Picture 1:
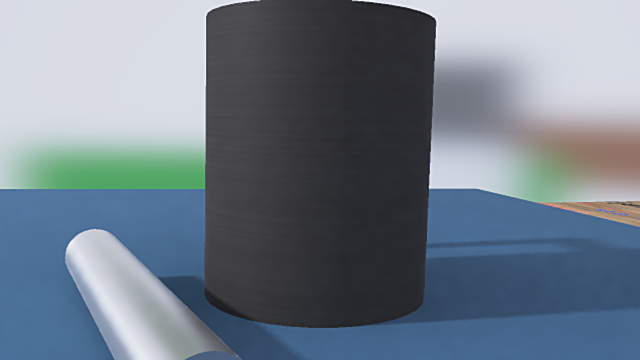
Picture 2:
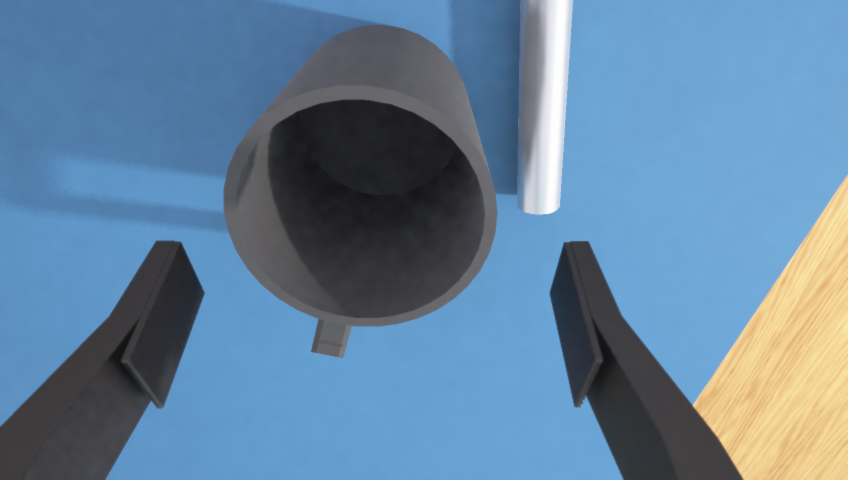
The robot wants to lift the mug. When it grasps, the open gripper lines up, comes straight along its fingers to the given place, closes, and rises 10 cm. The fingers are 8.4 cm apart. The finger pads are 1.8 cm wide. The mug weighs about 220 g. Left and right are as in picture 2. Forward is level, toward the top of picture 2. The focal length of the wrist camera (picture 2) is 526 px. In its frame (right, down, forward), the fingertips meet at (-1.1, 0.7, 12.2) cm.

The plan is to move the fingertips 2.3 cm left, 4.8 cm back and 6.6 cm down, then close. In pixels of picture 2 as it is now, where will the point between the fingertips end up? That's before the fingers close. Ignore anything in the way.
(335, 276)

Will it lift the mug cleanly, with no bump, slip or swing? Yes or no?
Yes

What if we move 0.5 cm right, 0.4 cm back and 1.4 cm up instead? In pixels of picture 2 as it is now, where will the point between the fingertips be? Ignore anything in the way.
(394, 319)

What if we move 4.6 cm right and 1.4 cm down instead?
(558, 236)
